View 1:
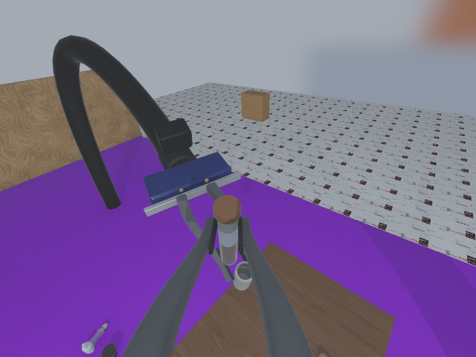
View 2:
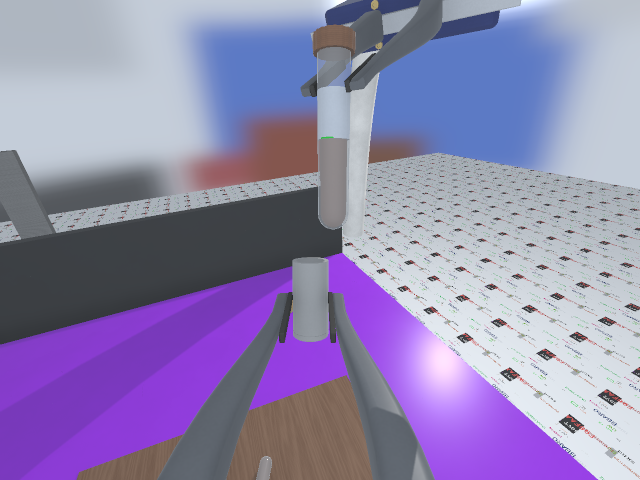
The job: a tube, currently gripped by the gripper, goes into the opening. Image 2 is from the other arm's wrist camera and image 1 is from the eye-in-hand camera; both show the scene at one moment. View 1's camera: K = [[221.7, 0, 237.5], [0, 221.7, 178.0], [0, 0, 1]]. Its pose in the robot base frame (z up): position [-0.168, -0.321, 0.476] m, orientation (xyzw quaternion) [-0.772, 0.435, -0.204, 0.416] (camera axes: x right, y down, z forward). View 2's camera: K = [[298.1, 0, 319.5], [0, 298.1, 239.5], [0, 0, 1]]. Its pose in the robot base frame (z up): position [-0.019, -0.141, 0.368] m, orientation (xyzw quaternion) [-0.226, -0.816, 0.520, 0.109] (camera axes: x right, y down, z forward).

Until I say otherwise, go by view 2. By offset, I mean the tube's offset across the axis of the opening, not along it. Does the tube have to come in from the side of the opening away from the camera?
No

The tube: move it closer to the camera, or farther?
Farther

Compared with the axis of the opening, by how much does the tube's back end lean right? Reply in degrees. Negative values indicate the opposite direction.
0

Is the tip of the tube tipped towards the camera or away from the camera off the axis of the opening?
away
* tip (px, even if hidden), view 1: (229, 259)
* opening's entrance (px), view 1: (245, 271)
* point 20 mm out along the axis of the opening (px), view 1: (247, 265)
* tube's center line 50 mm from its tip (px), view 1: (228, 229)
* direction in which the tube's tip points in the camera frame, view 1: [-0.01, 0.68, 0.74]
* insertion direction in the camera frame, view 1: [-0.07, 0.59, 0.80]
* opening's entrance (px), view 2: (310, 260)
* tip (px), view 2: (333, 228)
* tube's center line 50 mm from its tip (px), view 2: (333, 109)
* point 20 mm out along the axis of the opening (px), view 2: (310, 219)
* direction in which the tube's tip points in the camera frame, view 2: [0.01, 0.97, 0.23]
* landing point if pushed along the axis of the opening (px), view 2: (332, 264)
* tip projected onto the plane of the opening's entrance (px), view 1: (228, 265)
